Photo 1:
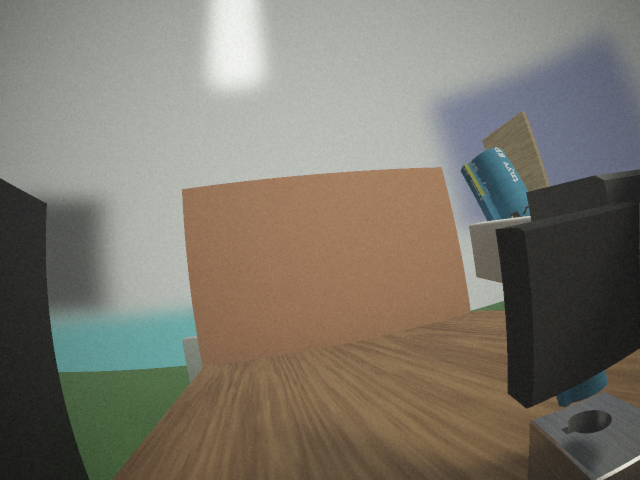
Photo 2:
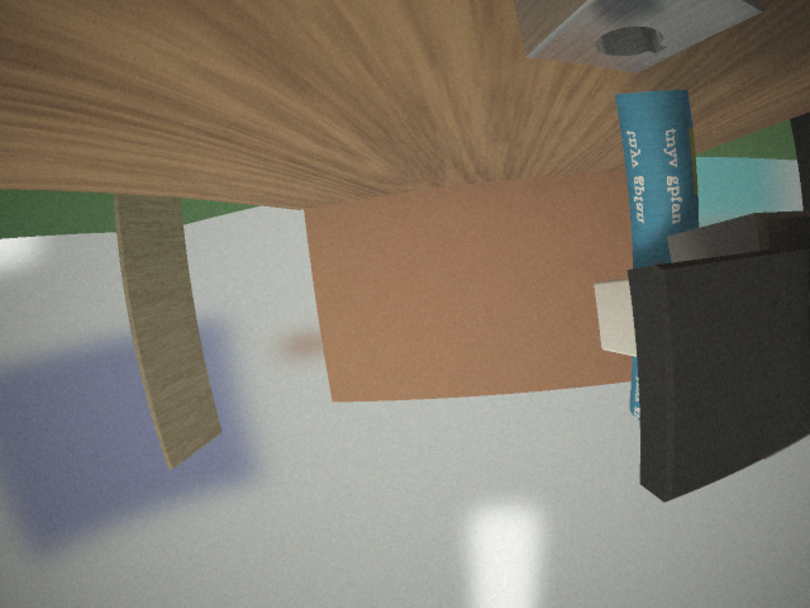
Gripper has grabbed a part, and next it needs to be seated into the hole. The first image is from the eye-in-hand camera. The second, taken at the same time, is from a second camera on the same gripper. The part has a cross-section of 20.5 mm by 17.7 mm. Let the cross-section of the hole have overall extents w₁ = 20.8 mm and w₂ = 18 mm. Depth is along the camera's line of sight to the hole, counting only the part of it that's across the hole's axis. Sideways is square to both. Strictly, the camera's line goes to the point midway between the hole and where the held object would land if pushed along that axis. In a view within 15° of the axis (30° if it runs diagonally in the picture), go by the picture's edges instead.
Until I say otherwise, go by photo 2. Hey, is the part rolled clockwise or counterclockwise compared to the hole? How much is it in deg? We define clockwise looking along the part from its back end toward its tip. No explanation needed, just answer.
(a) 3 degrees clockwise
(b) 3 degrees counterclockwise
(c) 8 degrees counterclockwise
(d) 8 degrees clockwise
c

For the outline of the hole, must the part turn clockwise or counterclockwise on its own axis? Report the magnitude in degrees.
8 degrees clockwise

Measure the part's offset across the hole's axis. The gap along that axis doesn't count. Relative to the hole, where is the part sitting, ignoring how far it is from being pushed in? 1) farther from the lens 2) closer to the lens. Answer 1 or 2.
1

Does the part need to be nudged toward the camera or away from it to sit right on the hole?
Toward it

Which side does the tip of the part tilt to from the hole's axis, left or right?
Right

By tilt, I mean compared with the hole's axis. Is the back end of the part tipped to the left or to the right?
left

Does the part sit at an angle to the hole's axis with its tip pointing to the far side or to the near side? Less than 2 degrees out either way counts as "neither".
Near side
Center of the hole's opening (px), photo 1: (589,421)
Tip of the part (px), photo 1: (585,390)
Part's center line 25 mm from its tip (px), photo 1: (565,327)
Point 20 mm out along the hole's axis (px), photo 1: (591,371)
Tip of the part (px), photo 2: (648,91)
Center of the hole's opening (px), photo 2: (629,42)
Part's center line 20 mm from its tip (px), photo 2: (658,170)
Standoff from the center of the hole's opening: 13.4 mm
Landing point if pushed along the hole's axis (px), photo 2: (636,44)
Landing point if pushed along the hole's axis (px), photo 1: (584,423)
